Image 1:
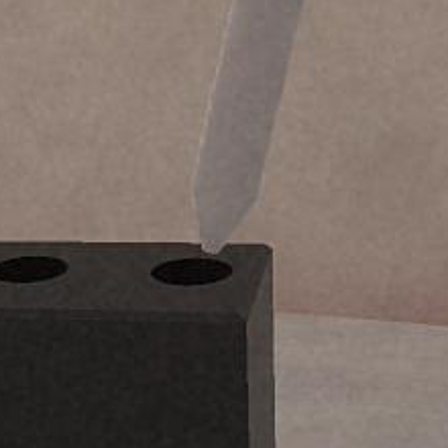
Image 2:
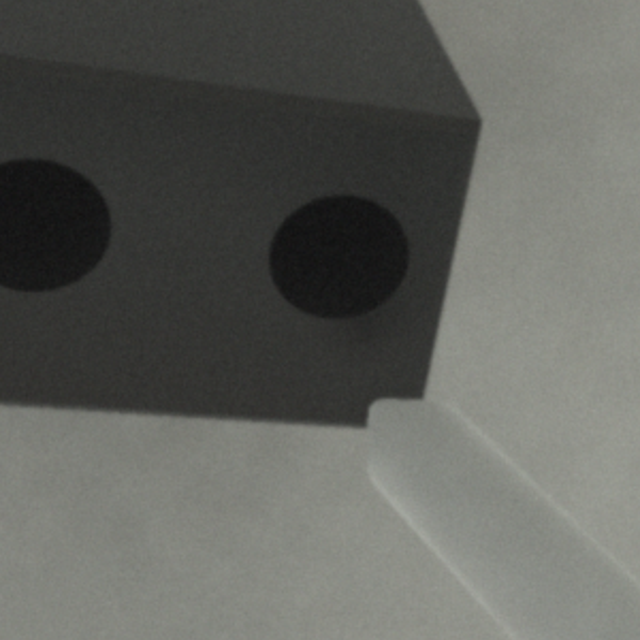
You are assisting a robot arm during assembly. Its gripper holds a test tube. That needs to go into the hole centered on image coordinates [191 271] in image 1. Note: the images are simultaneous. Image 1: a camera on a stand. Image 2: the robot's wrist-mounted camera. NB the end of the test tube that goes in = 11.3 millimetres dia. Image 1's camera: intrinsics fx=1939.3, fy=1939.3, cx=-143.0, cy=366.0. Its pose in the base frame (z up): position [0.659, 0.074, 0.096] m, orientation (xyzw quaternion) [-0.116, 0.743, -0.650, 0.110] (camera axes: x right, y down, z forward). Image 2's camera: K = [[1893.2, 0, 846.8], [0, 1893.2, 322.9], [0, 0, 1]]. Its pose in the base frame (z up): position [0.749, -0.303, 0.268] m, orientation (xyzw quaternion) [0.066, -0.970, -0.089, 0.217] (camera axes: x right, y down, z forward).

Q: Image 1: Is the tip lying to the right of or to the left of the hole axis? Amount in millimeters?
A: 3.3 mm right

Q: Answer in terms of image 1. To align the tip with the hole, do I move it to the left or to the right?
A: Left

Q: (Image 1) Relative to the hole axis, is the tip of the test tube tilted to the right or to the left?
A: Left

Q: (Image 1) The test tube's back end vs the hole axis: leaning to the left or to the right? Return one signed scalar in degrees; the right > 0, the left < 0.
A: 14.0

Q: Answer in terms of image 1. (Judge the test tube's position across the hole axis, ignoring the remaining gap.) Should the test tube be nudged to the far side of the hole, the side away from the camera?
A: Yes

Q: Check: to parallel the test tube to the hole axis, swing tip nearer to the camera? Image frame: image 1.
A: No
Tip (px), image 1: (210, 251)
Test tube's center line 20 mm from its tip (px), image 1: (236, 137)
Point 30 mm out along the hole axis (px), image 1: (186, 108)
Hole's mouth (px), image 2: (339, 257)
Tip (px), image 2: (381, 411)
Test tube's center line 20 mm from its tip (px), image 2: (461, 493)
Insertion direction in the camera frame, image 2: [-0.35, -0.45, 0.82]
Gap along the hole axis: 8.6 mm
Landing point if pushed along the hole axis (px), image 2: (369, 372)
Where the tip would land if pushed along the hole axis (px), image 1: (211, 298)
